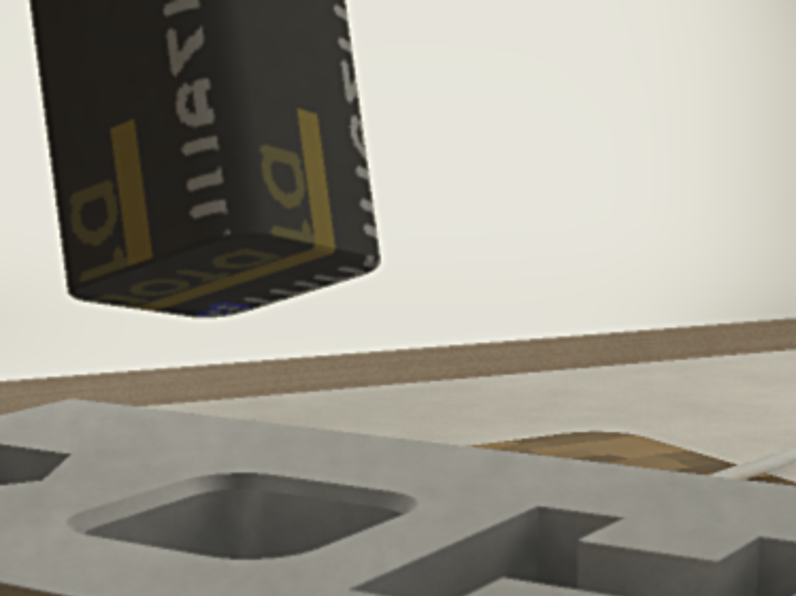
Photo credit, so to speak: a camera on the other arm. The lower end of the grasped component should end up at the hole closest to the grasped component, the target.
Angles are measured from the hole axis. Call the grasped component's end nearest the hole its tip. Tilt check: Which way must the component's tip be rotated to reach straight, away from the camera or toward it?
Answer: The tip must be rotated 21° away from the camera.

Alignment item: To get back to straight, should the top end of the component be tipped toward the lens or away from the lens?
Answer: The top end should be tipped 21° toward the lens.

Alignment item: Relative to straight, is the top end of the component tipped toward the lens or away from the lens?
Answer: The top end is tipped 21° away from the lens.

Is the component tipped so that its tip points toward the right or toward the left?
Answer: Its tip points toward the right.

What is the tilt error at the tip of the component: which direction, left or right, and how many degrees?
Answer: Right, 5°

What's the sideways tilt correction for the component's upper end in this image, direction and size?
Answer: Right, 5°

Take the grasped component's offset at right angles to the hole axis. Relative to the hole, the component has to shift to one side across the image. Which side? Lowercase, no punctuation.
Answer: right

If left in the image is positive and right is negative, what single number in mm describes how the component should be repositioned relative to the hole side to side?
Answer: -0.8 mm

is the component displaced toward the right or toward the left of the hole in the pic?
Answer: toward the left
